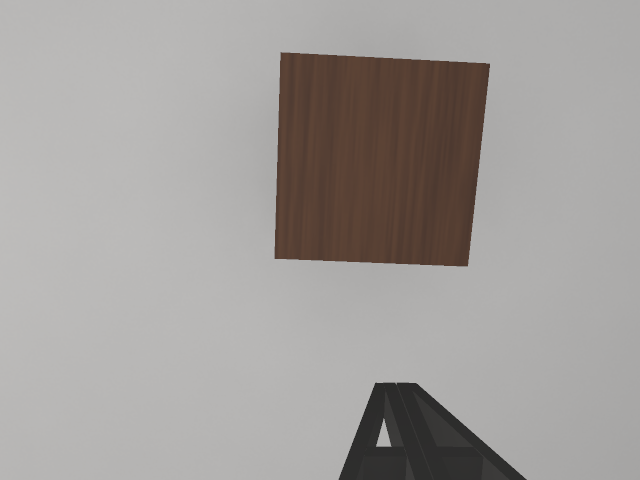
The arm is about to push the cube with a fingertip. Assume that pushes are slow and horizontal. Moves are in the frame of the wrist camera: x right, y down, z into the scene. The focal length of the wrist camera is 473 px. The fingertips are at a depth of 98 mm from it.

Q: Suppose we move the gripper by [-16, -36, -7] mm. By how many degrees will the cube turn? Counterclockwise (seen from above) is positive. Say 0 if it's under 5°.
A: -13

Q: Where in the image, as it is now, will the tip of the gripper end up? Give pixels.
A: [319, 221]

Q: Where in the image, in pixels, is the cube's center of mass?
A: [366, 161]

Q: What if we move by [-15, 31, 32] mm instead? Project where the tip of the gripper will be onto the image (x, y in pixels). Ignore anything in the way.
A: [322, 469]

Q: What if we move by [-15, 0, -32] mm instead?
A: [325, 470]

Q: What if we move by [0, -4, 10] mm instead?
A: [388, 364]
